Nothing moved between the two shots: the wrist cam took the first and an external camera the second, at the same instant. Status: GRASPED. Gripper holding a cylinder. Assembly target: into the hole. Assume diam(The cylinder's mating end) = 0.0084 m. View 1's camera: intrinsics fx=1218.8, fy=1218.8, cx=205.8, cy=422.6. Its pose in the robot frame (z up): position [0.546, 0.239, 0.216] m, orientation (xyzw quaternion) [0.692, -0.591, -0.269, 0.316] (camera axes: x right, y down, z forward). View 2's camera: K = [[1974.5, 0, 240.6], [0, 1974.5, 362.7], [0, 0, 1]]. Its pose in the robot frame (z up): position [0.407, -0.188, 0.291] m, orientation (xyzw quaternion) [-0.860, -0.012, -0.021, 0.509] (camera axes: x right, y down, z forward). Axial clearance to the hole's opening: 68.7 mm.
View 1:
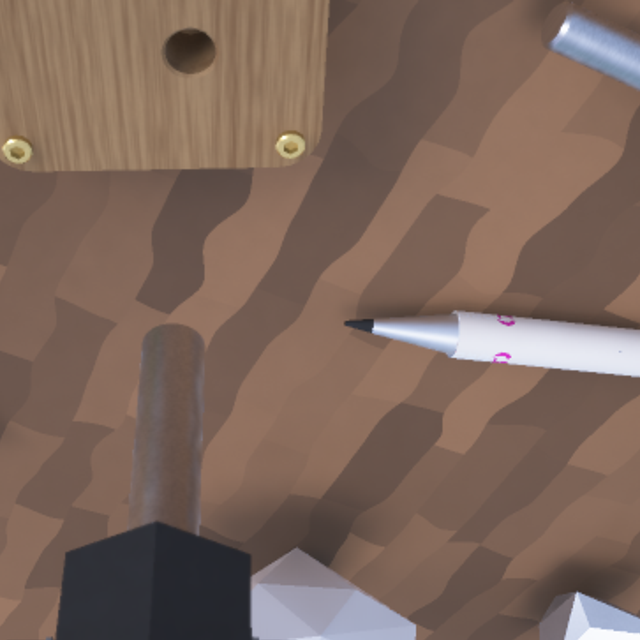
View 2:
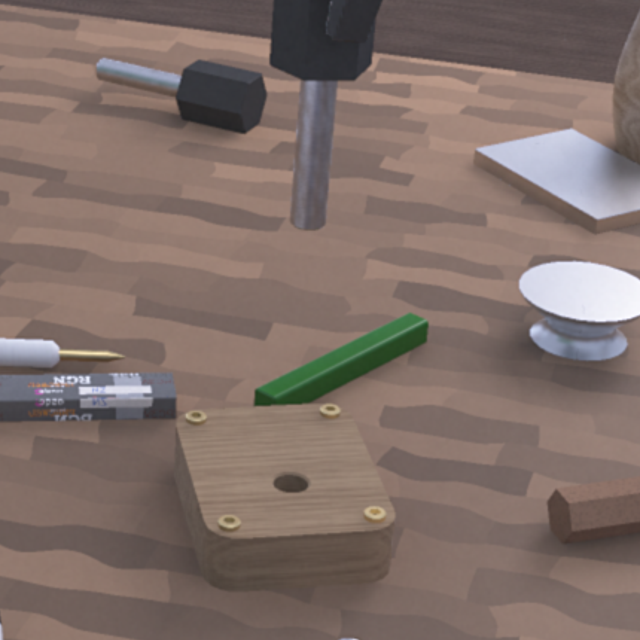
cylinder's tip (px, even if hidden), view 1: (173, 342)
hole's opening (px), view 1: (190, 53)
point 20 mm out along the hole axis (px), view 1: (189, 123)
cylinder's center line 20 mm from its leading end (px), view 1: (167, 458)
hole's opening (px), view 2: (290, 482)
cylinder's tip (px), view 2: (307, 224)
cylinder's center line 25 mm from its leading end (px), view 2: (315, 121)
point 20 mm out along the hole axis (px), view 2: (296, 411)
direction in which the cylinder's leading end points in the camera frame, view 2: [-0.06, 0.89, 0.46]
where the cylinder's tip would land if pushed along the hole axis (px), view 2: (289, 478)
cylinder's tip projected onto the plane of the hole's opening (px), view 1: (180, 54)
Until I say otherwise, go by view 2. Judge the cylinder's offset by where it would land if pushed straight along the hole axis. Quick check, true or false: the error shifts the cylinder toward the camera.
False
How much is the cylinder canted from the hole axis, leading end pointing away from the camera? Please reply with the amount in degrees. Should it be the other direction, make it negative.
-1.5
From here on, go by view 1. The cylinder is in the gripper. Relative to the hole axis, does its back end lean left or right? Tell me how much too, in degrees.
1.4 degrees left
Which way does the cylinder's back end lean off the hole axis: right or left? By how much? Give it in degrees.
1.4 degrees left
